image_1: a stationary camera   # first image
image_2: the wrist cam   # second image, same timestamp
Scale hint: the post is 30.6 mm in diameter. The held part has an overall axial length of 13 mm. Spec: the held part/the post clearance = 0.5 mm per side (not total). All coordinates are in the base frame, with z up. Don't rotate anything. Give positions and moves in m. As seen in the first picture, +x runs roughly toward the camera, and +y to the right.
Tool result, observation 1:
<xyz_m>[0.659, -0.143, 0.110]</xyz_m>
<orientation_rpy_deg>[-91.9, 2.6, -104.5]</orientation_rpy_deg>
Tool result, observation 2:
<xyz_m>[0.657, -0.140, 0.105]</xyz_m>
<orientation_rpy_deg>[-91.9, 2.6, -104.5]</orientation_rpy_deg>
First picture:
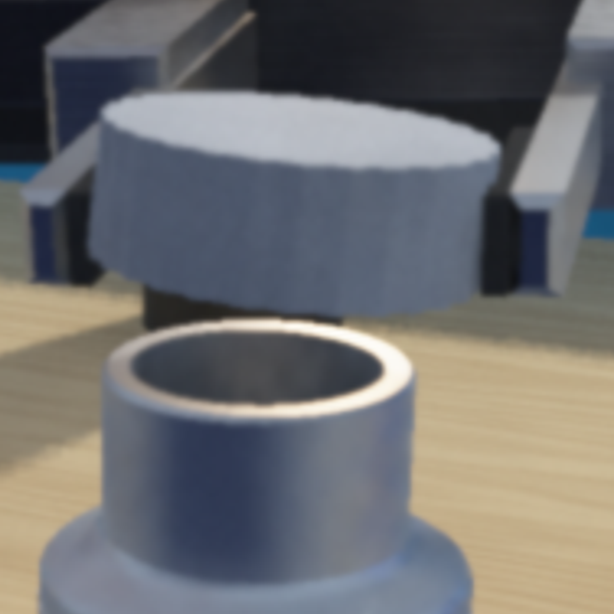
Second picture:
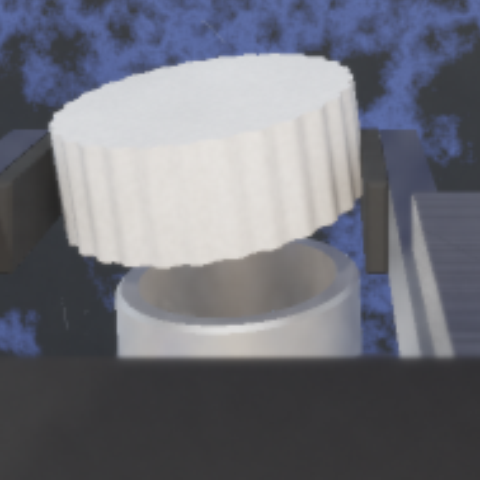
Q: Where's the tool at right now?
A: [0.657, -0.140, 0.105]
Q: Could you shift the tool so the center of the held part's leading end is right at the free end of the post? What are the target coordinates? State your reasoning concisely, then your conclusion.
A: Now at [0.657, -0.140, 0.105]
Move by [0.000, -0.002, -0.010]
x: 0.657 + 0.000 = 0.657
y: -0.140 - 0.002 = -0.142
z: 0.105 - 0.010 = 0.095
Answer: [0.657, -0.142, 0.095]
